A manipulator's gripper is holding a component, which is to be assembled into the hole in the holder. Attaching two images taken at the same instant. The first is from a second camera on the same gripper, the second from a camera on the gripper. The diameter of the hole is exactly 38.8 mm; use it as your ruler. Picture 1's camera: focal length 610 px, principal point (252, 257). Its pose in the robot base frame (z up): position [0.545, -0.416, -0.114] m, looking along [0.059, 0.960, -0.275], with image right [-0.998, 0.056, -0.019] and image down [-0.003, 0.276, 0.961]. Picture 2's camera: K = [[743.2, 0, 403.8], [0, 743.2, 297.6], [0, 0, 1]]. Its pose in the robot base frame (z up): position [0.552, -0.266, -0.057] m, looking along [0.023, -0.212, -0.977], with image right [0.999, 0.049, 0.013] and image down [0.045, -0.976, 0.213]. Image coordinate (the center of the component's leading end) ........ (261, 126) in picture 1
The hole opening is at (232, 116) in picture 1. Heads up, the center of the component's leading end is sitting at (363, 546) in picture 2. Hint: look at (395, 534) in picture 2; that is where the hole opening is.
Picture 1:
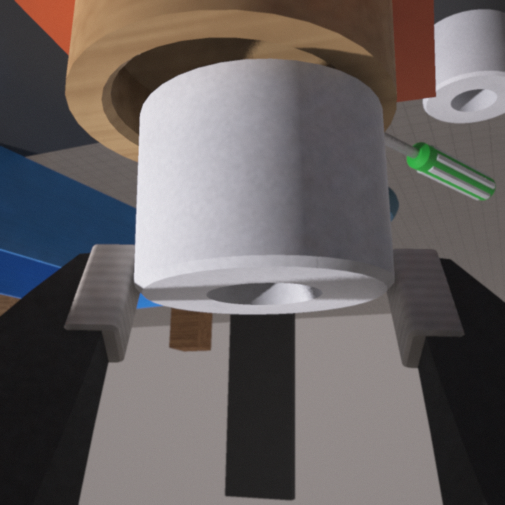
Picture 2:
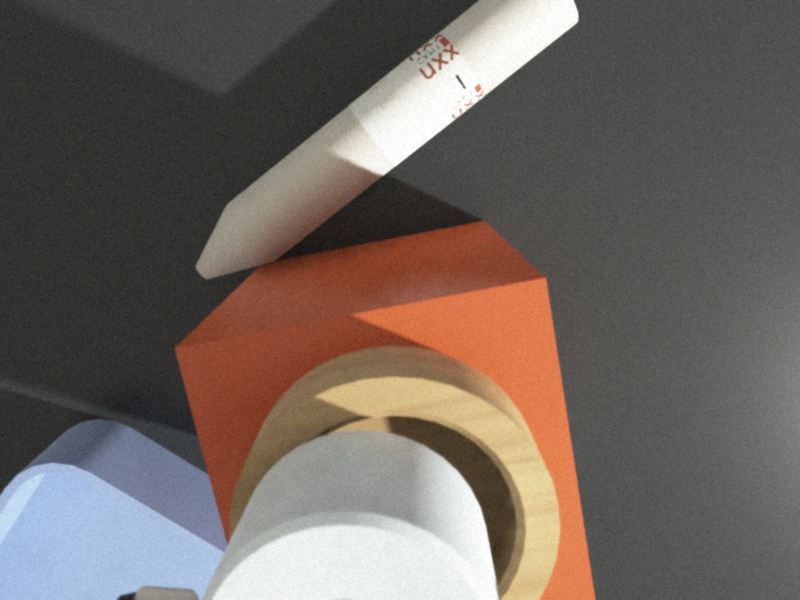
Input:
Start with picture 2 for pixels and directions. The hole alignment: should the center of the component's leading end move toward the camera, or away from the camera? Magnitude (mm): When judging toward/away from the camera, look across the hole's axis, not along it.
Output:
Toward, 1 mm
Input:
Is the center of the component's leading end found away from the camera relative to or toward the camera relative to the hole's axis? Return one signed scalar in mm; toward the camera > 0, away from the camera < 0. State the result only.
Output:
-1
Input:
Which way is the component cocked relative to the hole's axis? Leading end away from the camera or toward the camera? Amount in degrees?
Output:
Away, 1.6°
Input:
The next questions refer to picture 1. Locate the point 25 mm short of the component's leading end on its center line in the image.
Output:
(264, 279)
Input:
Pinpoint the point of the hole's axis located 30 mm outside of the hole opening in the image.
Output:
(226, 297)
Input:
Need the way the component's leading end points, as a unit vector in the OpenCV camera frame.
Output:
[-0.01, -0.97, 0.25]
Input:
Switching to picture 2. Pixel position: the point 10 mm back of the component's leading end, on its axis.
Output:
(359, 582)
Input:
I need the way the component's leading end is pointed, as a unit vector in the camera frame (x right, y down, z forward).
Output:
[0.02, -0.18, 0.98]
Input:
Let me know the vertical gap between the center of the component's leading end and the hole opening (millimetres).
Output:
2 mm
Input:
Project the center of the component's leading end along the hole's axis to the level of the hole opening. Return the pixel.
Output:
(364, 538)
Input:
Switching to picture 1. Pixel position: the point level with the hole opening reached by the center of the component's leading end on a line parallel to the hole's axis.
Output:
(261, 113)
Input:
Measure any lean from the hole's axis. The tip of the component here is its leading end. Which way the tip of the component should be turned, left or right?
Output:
It should be turned to the right.
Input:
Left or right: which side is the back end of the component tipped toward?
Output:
Right
